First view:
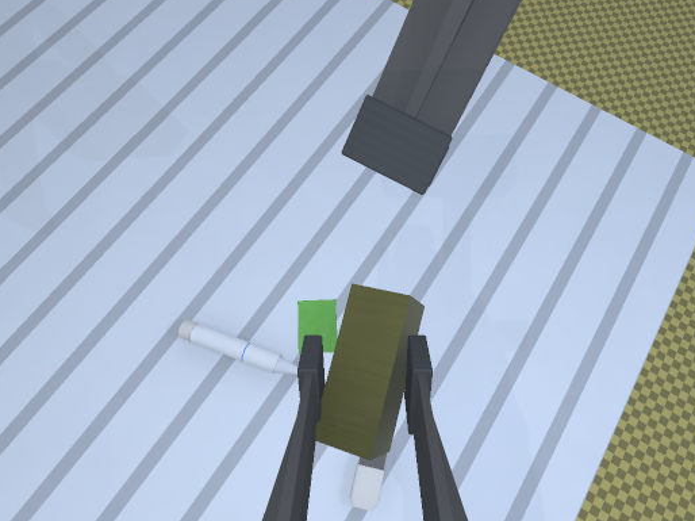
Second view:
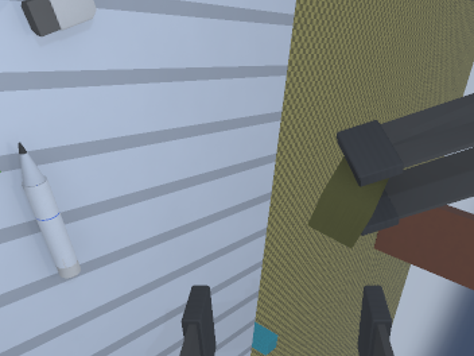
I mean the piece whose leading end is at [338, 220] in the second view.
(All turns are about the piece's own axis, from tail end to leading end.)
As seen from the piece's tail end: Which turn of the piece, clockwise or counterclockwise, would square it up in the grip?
Clockwise
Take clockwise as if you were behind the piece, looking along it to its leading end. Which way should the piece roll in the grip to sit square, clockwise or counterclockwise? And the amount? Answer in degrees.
Clockwise, 21°
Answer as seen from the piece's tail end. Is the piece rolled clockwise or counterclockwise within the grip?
Counterclockwise
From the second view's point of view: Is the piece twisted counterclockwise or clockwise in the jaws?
Clockwise
